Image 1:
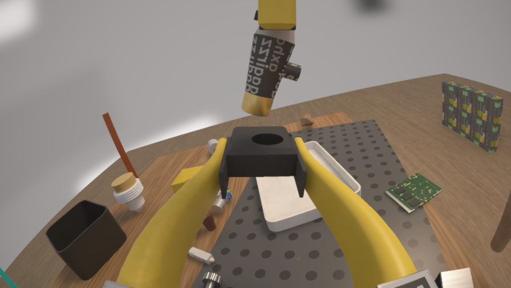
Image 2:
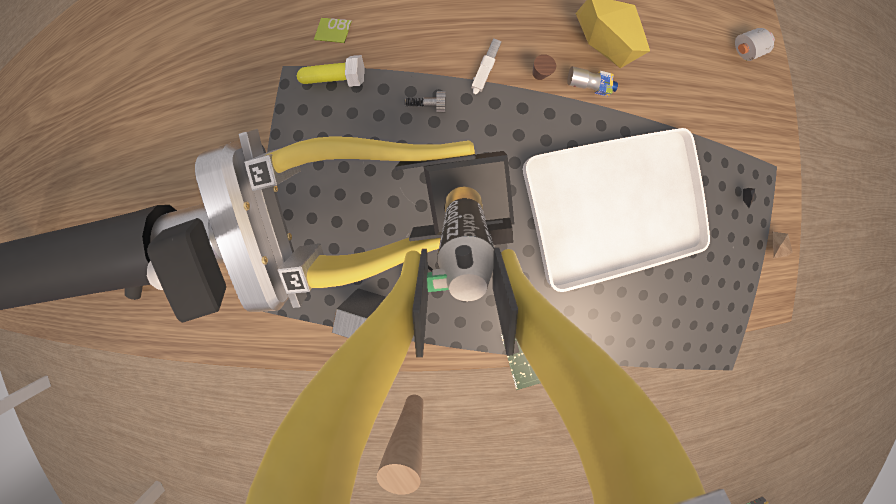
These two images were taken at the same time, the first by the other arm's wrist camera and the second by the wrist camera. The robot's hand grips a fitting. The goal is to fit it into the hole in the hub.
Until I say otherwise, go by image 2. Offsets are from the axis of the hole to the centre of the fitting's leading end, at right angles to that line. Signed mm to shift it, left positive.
0.9 mm

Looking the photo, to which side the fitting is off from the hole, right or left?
Right

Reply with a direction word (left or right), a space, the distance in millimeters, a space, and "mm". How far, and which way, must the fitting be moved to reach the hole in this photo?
left 0.9 mm

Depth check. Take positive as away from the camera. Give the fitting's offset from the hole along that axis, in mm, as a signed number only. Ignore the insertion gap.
-7.1

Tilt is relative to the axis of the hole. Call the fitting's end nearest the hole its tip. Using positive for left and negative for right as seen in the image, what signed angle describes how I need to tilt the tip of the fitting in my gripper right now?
3°

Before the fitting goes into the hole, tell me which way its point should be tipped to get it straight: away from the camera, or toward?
Away

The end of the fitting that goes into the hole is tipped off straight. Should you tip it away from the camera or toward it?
away

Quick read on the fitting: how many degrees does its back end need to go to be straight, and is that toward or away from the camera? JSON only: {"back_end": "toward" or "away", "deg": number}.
{"back_end": "toward", "deg": 15}
